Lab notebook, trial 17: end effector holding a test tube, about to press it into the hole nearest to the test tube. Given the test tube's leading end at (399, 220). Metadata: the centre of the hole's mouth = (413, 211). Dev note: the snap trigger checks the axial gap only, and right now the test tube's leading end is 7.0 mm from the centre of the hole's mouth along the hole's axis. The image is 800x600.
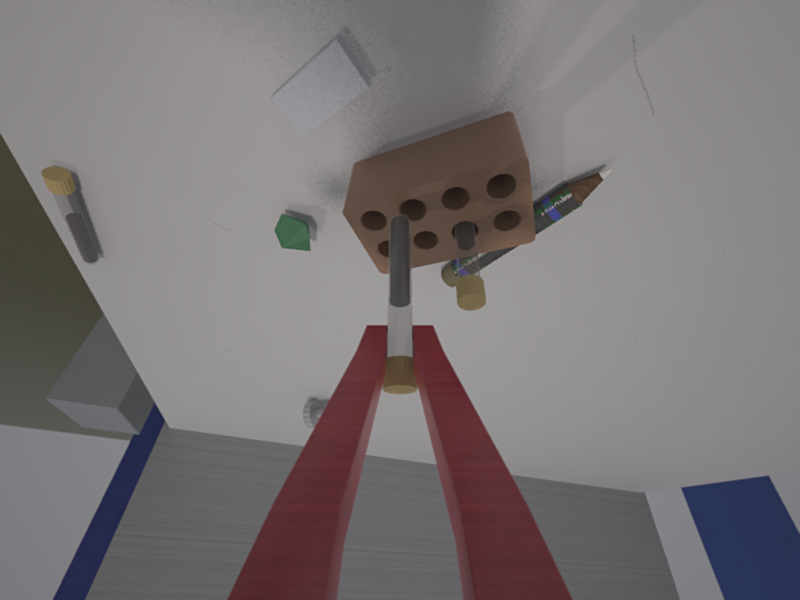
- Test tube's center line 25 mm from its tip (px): (399, 262)
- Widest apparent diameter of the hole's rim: 27 px
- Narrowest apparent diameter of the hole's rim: 21 px
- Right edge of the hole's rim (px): (426, 212)
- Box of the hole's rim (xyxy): [399, 200, 426, 221]
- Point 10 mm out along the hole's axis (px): (412, 224)
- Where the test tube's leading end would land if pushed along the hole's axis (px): (400, 211)
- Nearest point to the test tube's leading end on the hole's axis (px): (412, 220)
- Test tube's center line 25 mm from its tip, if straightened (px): (397, 258)

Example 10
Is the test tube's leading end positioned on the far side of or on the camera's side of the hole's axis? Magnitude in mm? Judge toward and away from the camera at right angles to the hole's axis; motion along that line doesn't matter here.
0.3 mm to the far side

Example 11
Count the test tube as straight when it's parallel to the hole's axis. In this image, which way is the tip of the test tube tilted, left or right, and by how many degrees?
Left, 3 degrees

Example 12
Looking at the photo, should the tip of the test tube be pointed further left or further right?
It should be pointed further right.

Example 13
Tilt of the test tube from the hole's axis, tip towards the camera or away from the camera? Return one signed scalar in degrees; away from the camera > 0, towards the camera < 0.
-7

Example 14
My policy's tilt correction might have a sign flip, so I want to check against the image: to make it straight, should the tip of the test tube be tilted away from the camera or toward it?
The tip should be tilted away from the camera.
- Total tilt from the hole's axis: 7 degrees
